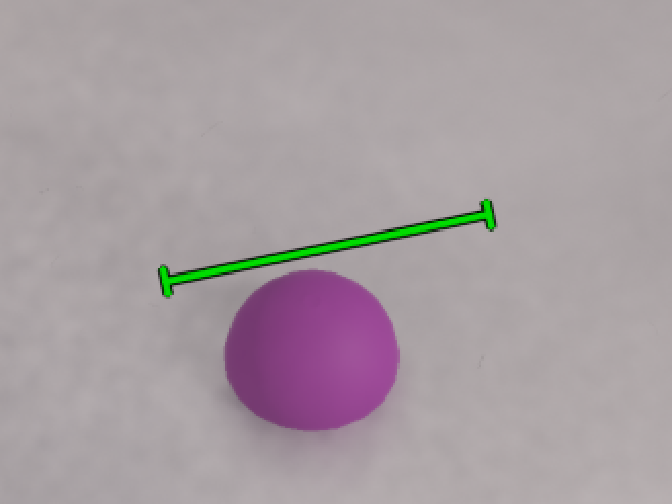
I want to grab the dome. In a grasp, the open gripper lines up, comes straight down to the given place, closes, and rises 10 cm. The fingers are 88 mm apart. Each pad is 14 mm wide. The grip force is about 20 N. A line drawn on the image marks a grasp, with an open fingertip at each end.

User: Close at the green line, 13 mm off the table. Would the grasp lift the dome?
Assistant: No
